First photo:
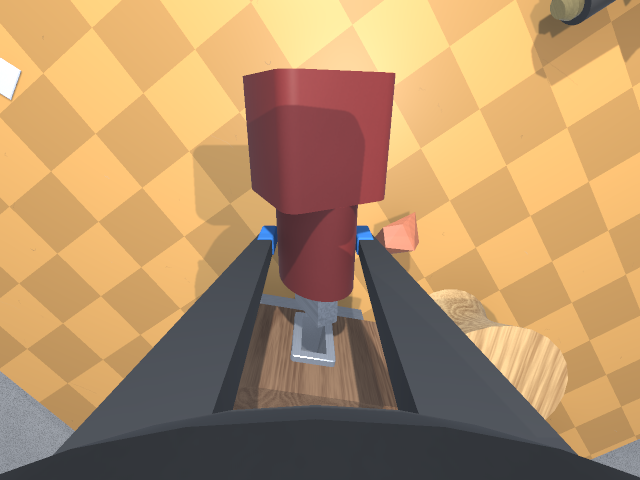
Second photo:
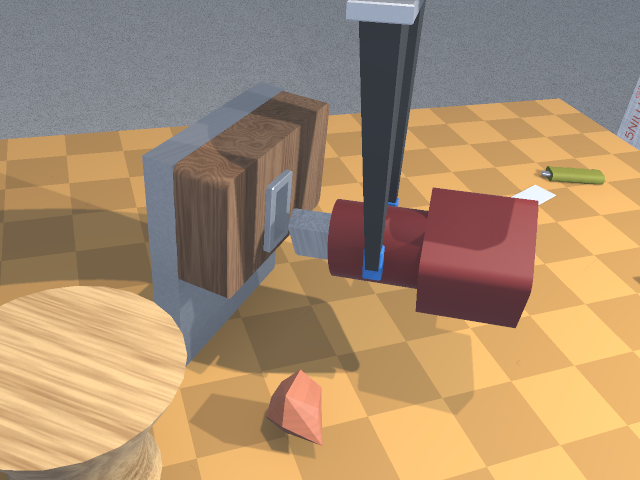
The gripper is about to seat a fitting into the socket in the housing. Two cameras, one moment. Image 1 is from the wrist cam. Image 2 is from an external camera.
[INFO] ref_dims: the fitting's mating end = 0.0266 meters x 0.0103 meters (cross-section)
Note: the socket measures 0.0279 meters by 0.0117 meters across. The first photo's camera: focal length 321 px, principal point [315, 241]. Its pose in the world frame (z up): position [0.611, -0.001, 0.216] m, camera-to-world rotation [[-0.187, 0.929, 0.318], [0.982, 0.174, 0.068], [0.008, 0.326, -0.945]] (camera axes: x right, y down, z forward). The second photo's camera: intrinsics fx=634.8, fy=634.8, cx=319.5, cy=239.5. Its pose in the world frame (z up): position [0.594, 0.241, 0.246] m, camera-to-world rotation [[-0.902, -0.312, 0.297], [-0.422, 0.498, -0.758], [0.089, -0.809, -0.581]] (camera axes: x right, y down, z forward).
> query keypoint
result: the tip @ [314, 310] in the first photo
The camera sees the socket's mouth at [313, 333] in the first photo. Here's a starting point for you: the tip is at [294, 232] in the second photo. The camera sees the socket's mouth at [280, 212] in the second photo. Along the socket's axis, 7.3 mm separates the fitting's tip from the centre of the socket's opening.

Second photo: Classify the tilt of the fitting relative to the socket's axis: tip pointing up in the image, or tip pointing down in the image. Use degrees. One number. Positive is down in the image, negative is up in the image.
10.4
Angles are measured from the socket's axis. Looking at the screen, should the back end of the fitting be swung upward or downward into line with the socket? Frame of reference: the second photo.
downward
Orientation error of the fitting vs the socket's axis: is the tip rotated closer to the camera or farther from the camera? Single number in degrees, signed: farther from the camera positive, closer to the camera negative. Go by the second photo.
-5.7
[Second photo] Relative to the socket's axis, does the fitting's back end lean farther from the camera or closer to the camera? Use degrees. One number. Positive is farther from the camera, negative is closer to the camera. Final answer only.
5.7
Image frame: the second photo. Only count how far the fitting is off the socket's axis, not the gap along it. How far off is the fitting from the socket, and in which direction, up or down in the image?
6.8 mm down
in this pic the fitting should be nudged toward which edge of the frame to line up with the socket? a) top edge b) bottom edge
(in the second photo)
a
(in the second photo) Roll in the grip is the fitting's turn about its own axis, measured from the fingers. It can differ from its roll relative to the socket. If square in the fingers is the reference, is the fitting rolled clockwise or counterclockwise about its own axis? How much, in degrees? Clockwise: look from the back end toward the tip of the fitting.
Counterclockwise, 26.9°
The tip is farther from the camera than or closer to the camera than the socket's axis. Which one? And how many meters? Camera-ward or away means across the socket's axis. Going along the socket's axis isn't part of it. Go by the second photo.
Farther, 0.0060 m
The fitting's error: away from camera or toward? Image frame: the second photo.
Away from the camera.
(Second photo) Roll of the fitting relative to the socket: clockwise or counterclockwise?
Counterclockwise
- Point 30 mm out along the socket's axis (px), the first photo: [325, 279]
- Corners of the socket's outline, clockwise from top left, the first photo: [302, 316], [324, 319], [326, 354], [301, 350]
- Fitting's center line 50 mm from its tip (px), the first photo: [314, 218]
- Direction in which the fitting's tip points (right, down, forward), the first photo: [0.00, 0.91, 0.41]
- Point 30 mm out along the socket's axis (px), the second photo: [339, 232]
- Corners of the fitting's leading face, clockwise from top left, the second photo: [293, 209], [300, 236], [295, 253], [287, 227]
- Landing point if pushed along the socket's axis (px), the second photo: [280, 227]
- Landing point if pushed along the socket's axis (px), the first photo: [312, 323]
